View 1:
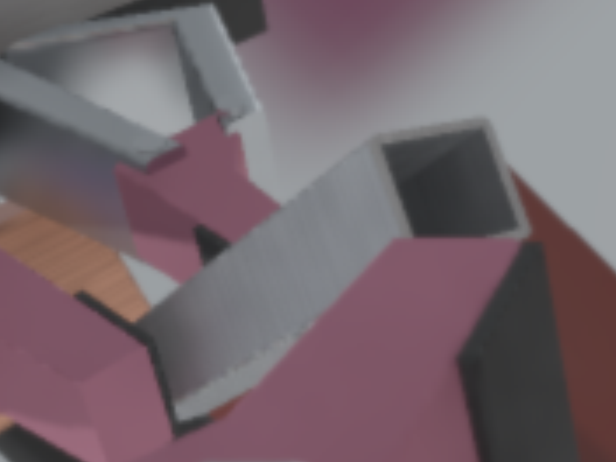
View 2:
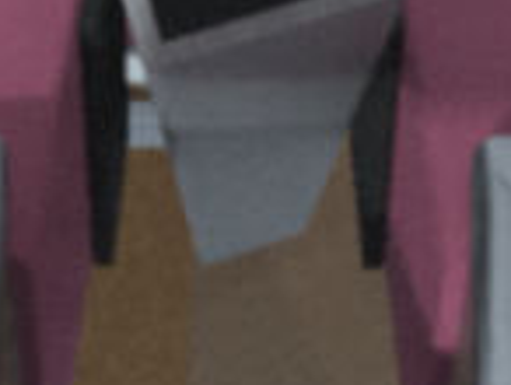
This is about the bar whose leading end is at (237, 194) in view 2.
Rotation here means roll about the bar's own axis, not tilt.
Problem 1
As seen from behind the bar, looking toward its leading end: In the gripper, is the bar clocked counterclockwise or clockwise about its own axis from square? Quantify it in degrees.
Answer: 18.5° counterclockwise
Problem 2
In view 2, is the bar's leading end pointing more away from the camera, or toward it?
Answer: Away
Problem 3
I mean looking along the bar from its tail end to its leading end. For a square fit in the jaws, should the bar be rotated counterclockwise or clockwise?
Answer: Clockwise
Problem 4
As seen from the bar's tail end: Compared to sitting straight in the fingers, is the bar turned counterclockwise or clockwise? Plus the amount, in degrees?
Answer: 18.5° counterclockwise
